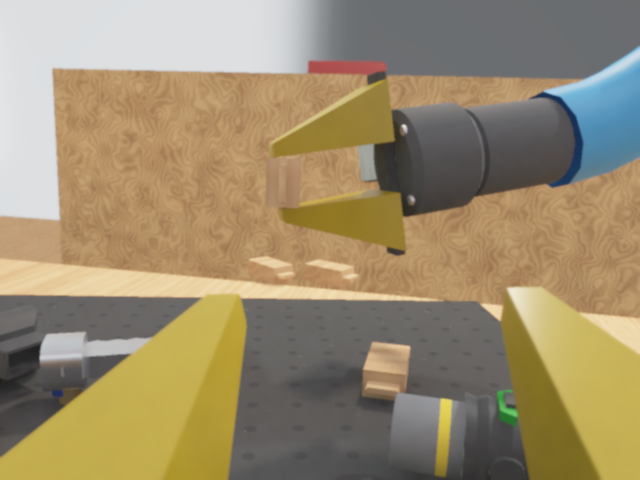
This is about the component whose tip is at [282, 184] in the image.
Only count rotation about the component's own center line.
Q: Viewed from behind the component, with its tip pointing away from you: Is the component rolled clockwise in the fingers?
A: no
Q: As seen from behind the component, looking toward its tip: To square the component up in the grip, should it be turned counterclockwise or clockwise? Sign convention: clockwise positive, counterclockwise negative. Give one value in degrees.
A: 10
